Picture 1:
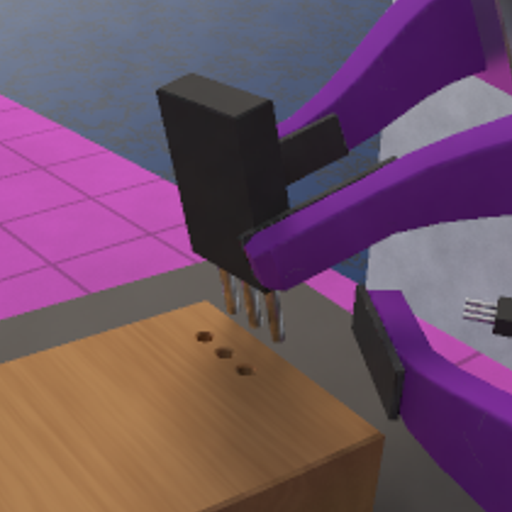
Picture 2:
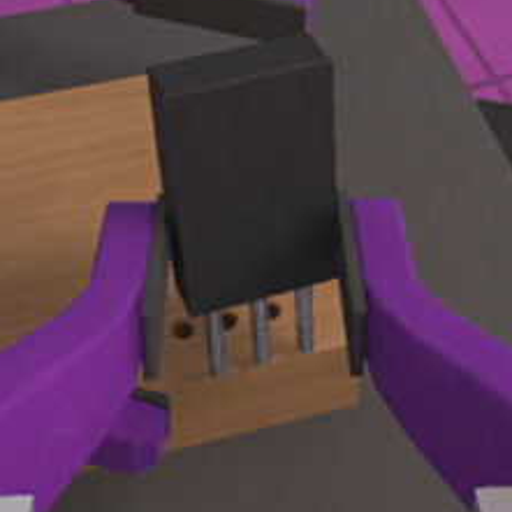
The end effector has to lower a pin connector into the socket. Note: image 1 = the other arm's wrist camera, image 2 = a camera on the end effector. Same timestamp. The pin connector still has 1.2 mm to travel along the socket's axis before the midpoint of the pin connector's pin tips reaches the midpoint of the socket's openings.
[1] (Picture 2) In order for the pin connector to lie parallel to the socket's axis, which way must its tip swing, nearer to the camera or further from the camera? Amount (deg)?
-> 13° further

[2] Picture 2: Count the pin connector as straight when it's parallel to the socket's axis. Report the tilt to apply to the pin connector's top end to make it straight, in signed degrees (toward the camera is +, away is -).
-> +13°

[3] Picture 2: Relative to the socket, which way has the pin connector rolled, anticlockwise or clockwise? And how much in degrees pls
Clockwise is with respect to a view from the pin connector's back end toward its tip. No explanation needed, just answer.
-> 4° anticlockwise

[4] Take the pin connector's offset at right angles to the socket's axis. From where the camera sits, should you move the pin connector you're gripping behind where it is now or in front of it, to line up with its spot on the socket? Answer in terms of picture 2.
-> Behind

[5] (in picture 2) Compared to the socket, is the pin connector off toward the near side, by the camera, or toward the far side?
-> Toward the near side, 6.3 mm.

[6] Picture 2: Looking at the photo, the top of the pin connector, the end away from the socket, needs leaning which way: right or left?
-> right

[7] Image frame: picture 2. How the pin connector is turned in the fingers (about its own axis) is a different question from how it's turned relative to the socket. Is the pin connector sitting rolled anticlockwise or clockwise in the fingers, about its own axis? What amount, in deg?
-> 18° anticlockwise

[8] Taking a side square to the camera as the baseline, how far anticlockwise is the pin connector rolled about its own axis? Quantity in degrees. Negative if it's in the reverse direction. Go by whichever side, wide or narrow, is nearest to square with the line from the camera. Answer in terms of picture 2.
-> 16
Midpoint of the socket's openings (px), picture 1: [224, 352]
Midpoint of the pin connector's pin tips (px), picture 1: [255, 324]
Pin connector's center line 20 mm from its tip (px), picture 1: [234, 208]
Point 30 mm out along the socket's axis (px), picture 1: [231, 152]
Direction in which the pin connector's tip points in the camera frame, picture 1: [0.20, 0.78, 0.59]
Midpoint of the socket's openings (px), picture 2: [225, 320]
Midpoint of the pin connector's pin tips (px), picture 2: [262, 359]
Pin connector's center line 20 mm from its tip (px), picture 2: [250, 212]
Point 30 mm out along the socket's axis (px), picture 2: [218, 134]
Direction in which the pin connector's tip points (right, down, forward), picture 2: [0.04, 0.80, 0.60]
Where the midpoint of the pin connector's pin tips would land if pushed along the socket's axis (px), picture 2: [262, 365]
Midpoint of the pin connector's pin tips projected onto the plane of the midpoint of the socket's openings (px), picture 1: [255, 331]
